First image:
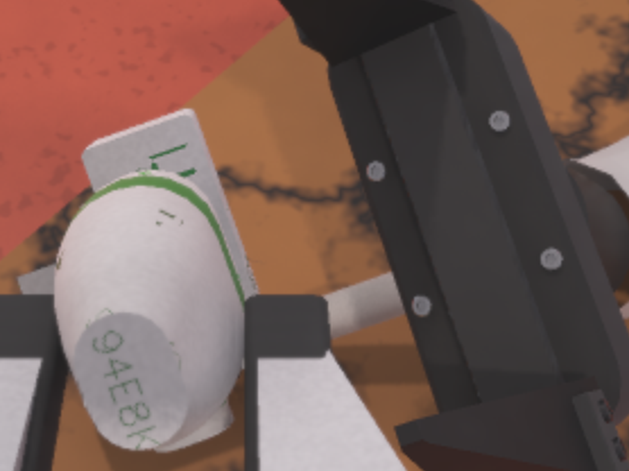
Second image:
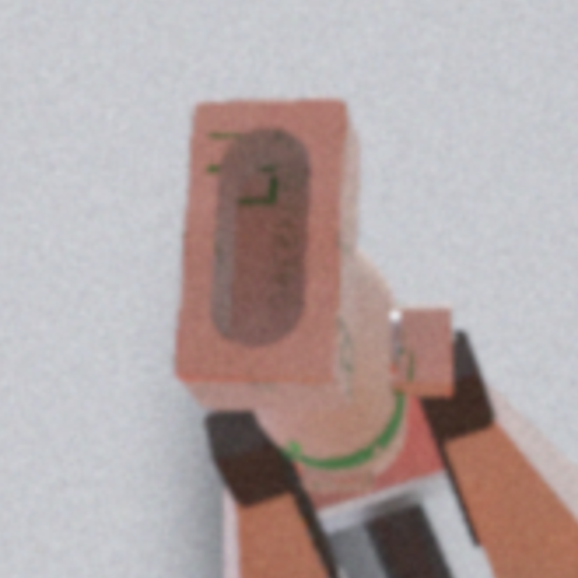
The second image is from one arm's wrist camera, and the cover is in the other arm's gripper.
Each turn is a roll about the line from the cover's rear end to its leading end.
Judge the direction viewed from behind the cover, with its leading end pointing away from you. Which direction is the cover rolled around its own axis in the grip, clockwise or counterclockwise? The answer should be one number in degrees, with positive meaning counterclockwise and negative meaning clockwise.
+20
